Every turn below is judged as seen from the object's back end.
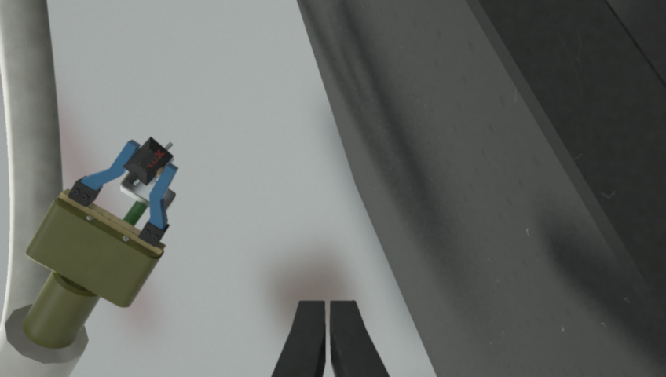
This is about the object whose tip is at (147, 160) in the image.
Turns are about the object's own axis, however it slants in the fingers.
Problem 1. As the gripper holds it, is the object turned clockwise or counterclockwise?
Counterclockwise

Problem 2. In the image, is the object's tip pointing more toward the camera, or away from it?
Toward
